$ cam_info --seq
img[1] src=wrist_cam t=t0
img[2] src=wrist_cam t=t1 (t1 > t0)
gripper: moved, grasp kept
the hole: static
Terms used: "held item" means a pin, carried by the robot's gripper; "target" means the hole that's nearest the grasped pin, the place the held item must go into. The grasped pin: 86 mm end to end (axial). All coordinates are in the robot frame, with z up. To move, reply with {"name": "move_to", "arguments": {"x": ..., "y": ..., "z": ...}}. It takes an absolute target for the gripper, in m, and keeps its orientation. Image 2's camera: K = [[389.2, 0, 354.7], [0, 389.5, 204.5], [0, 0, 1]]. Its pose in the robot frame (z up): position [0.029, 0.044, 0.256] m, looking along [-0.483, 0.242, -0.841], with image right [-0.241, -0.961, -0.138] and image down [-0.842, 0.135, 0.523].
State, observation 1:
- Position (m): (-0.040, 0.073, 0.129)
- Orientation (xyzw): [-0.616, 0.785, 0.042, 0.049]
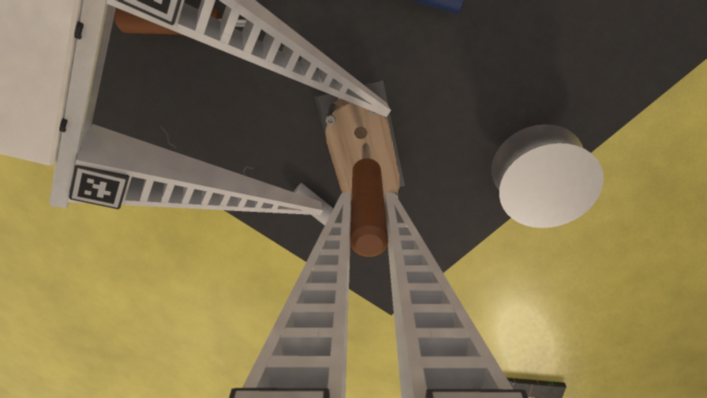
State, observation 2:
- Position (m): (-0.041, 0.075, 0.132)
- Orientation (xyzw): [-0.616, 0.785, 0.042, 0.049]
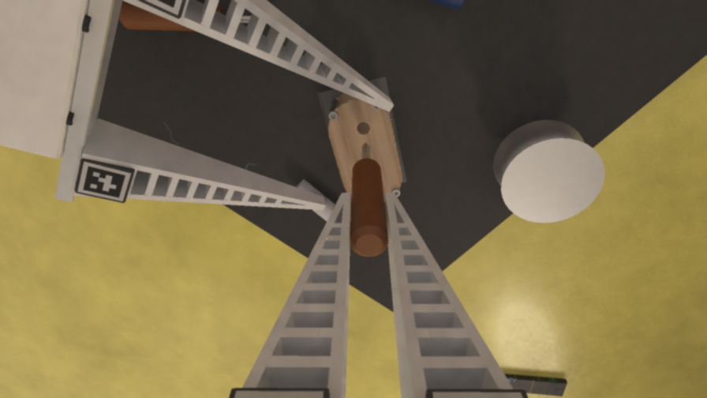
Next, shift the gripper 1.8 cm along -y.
{"name": "move_to", "arguments": {"x": -0.041, "y": 0.057, "z": 0.132}}
